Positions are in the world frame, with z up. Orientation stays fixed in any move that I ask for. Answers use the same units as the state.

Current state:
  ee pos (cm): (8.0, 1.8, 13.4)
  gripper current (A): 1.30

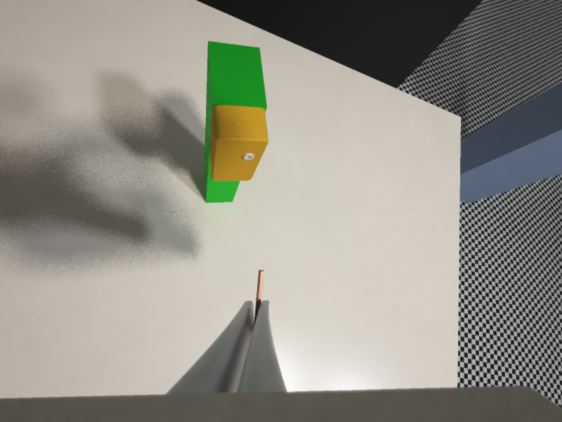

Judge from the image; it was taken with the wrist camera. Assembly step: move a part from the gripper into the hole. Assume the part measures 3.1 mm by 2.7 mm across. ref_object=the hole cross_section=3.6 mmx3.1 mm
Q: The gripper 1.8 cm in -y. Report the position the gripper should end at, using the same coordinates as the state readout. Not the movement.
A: (8.0, 0.0, 13.4)
